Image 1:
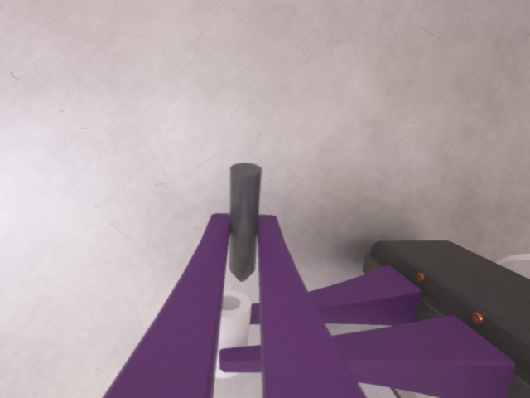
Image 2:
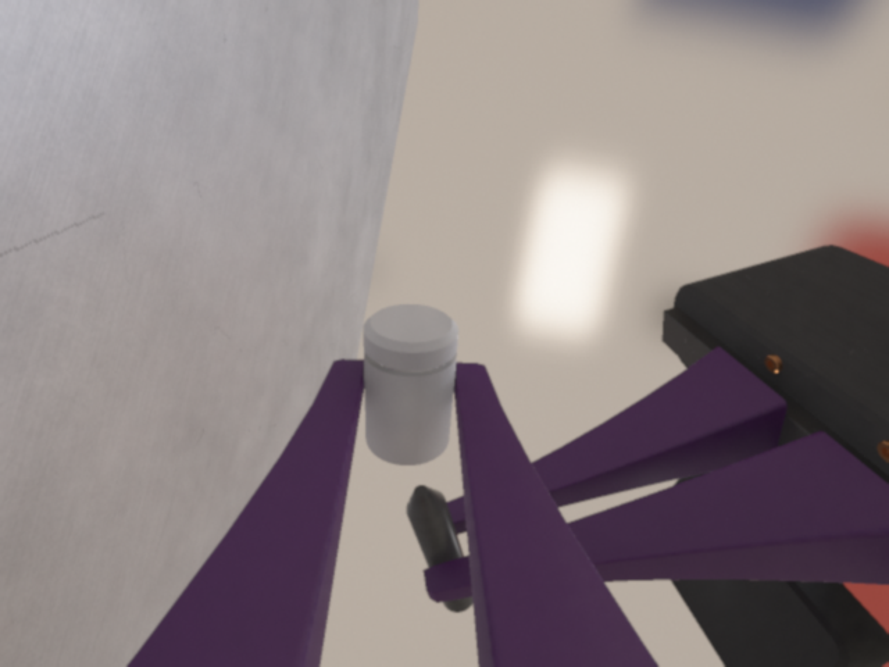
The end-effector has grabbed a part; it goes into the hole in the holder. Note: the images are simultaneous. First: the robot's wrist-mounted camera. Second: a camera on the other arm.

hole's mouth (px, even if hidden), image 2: (407, 435)
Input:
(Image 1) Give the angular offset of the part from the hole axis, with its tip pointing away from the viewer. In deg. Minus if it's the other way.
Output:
16
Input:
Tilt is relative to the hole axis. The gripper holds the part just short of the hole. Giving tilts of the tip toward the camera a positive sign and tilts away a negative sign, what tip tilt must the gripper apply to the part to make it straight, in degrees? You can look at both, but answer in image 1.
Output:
+16°
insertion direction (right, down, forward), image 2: [0.06, -0.87, -0.49]
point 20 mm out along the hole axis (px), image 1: (230, 256)
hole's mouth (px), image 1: (228, 302)
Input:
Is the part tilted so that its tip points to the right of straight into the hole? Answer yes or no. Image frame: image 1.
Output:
yes
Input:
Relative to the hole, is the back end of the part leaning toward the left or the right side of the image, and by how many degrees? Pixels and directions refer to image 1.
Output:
Toward the left side, 2 degrees
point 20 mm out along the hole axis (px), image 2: (405, 498)
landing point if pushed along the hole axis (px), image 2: (422, 449)
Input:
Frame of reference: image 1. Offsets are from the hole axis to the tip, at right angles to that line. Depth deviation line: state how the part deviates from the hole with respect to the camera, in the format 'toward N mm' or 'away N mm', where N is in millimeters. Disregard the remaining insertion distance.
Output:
toward 2.7 mm
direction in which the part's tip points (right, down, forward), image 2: [-0.21, -0.81, -0.54]
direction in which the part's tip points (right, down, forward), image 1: [-0.07, 0.87, 0.49]
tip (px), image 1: (242, 278)
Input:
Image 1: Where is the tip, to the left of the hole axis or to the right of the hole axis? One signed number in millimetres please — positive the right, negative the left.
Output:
4.8
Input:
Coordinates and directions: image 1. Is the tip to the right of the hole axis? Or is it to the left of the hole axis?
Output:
right
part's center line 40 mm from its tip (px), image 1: (245, 186)
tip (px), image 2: (420, 490)
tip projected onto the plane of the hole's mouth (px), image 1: (240, 307)
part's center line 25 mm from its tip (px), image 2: (443, 552)
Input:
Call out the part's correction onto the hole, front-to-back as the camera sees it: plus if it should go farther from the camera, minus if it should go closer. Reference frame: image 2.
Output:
+4.4 mm
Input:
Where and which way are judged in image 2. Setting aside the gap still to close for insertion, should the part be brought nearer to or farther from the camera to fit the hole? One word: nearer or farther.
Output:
farther
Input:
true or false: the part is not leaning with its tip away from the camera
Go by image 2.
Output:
true
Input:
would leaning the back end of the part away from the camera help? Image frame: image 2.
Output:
no
